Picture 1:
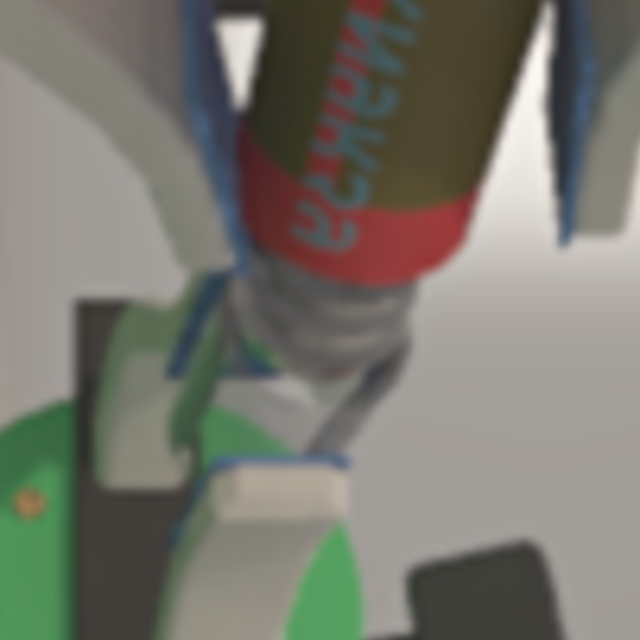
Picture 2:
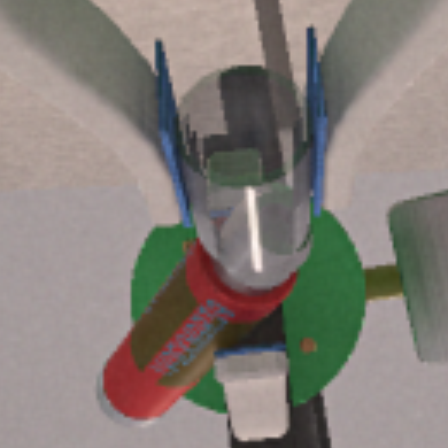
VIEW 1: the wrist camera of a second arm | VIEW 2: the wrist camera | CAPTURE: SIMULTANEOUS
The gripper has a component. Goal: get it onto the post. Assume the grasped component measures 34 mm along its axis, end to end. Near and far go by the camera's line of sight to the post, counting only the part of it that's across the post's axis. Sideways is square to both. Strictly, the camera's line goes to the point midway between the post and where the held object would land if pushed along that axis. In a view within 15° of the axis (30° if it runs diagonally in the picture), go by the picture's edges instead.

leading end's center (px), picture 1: (317, 325)
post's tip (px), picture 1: (312, 330)
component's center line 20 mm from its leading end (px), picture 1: (277, 391)
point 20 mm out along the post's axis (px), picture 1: (274, 467)
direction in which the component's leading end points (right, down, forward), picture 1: [0.33, -0.41, -0.85]
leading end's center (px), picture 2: (252, 218)
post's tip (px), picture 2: (279, 223)
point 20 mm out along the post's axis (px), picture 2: (322, 174)
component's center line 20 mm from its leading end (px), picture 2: (247, 167)
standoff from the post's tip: 8 mm
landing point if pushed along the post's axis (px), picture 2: (237, 236)
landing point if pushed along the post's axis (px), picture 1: (333, 268)
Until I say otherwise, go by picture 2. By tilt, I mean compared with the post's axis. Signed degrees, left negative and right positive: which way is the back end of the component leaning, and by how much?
-16°
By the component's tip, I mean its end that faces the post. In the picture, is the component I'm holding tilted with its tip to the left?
No
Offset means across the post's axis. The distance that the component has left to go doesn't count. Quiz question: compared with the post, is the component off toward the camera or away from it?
Toward it
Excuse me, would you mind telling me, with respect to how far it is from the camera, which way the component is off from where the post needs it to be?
Too near the camera
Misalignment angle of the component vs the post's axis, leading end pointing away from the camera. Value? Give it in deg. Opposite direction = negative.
15
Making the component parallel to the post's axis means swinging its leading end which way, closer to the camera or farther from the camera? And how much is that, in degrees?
15 degrees closer
